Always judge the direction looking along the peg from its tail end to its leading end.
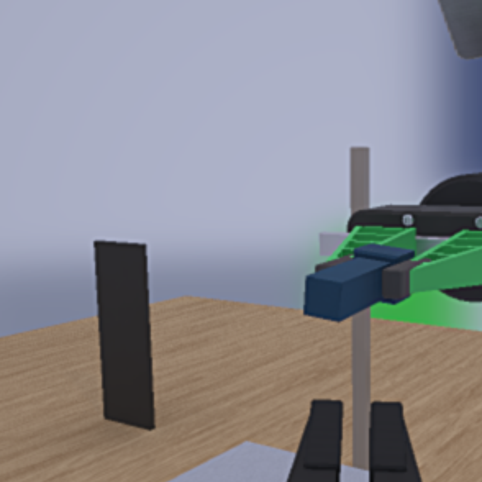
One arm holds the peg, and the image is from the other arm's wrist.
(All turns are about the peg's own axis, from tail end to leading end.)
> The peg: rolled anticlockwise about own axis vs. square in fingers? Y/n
yes
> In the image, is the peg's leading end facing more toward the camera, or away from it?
toward
